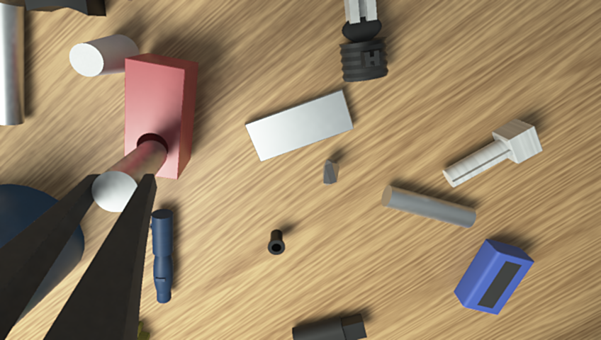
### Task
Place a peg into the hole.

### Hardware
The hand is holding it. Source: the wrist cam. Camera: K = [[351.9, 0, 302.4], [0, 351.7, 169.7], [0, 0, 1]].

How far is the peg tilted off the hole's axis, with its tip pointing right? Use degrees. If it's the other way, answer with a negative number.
-8

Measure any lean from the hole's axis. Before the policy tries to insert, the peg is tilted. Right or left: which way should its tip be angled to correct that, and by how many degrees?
Right, 8 degrees

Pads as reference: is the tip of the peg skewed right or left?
left

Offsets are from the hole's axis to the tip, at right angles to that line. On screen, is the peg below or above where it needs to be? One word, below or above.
below

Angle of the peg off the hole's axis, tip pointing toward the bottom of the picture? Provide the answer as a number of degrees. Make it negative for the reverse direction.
8

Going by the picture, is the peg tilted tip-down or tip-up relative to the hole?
tip-down
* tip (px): (152, 154)
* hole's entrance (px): (152, 147)
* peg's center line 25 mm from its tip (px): (141, 165)
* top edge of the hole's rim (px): (149, 132)
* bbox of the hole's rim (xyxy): [136, 132, 168, 162]
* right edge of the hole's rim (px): (168, 147)
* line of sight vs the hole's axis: 27°
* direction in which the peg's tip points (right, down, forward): [-0.21, -0.24, 0.95]
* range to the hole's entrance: 20.6 cm
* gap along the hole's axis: 6.0 mm
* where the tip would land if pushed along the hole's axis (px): (155, 150)
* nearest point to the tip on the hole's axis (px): (148, 151)
